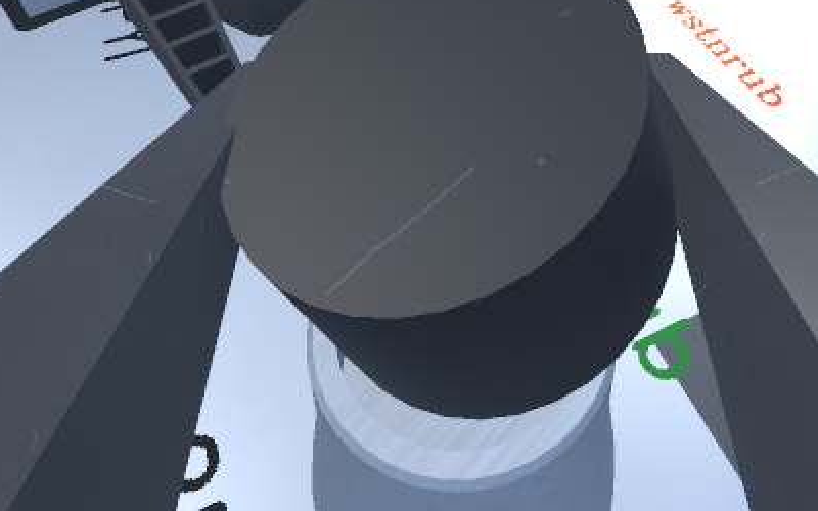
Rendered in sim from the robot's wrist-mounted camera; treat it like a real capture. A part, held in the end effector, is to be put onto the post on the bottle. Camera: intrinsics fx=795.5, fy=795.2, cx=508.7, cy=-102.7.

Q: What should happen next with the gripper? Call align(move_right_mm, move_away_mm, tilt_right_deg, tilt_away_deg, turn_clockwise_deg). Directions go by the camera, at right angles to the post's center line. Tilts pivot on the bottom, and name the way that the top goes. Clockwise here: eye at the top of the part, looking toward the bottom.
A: align(-4.4, -2.6, 16, 10, 0)
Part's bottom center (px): (494,210)
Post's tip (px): (463,311)
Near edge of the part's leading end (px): (506,417)
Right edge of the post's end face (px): (610,310)
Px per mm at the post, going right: 6.6
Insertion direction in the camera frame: [-0.02, 0.86, 0.51]
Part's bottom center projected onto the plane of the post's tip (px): (492,295)
